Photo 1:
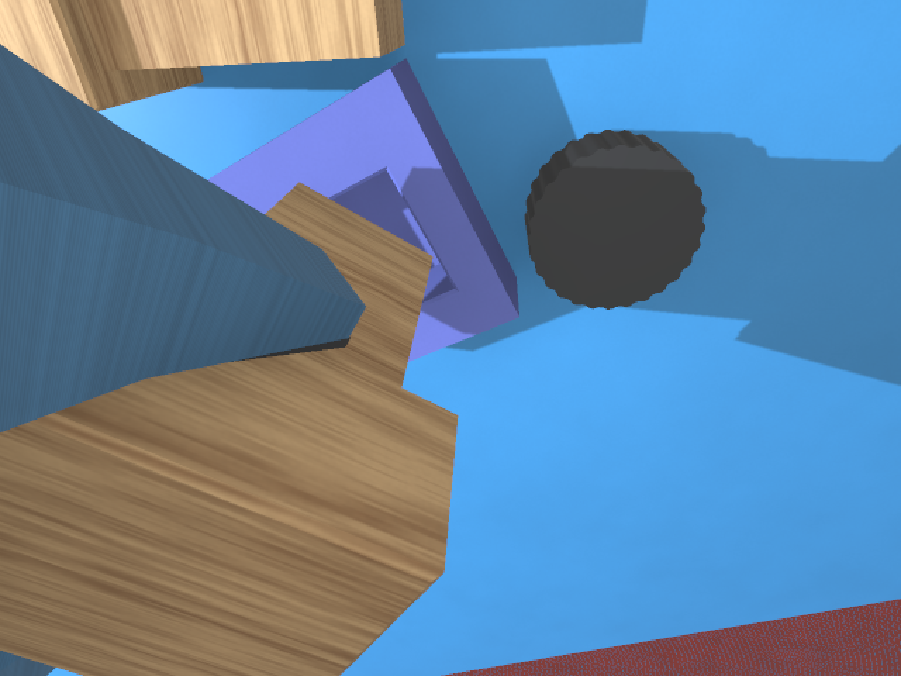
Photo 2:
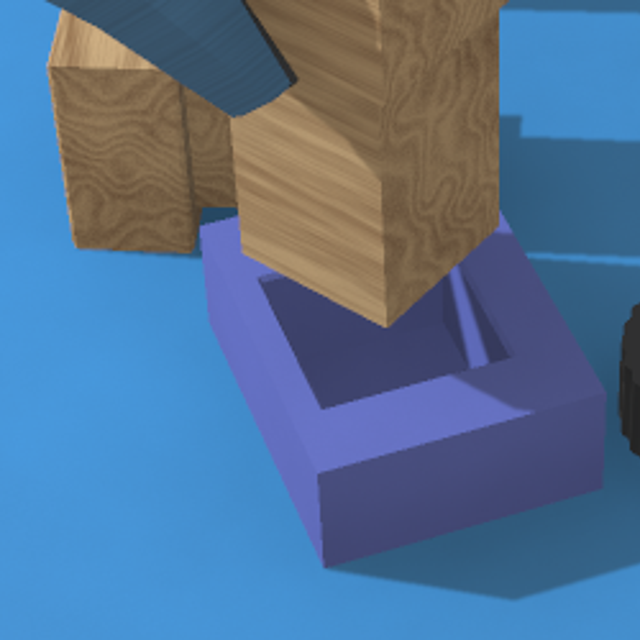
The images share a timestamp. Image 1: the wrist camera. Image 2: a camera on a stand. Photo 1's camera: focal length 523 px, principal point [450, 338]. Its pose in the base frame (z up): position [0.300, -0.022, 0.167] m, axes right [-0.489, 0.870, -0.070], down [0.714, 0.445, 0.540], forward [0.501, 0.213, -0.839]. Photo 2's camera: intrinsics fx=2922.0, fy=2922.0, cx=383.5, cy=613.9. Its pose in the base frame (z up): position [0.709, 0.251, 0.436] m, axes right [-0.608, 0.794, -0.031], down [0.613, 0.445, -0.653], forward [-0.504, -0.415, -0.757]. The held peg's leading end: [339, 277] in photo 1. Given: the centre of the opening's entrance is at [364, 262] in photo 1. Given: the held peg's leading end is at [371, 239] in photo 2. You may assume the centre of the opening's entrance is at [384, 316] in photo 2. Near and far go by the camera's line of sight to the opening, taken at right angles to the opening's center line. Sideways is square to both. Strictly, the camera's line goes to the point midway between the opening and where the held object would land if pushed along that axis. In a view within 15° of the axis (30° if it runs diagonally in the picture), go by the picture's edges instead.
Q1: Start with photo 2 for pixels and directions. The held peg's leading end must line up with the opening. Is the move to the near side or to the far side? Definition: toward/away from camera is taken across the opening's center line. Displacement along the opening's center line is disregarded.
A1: Near side
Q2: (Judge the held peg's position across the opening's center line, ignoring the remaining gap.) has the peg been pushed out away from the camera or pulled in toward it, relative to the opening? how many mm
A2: pushed out away from the camera, 4 mm
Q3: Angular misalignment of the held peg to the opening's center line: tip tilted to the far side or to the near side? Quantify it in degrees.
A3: 0°
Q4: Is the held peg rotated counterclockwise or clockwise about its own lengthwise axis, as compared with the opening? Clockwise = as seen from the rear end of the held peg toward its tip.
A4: Counterclockwise
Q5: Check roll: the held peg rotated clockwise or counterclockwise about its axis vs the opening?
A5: Counterclockwise
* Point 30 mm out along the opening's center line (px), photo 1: [338, 313]
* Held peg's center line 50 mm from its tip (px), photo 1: [271, 399]
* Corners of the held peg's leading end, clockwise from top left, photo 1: [299, 182], [433, 256], [372, 356], [252, 297]
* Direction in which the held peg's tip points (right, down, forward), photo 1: [0.07, -0.54, 0.84]
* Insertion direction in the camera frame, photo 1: [0.07, -0.54, 0.84]
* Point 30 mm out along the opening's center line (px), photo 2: [379, 203]
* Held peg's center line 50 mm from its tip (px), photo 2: [361, 37]
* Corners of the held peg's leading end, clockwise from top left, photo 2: [242, 253], [356, 155], [499, 226], [386, 328]
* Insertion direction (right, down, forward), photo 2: [0.03, 0.65, 0.76]
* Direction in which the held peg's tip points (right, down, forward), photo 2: [0.03, 0.65, 0.76]
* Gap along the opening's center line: 17 mm
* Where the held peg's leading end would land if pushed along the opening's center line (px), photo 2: [373, 303]
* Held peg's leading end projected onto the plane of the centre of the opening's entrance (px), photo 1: [354, 251]
